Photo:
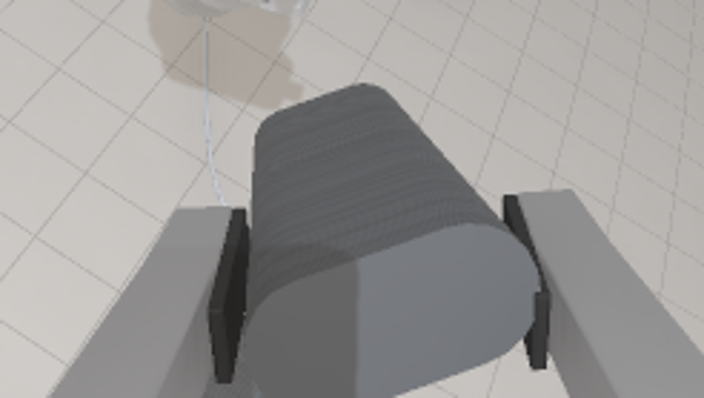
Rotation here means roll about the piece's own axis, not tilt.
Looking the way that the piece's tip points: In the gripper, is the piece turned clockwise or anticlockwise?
anticlockwise
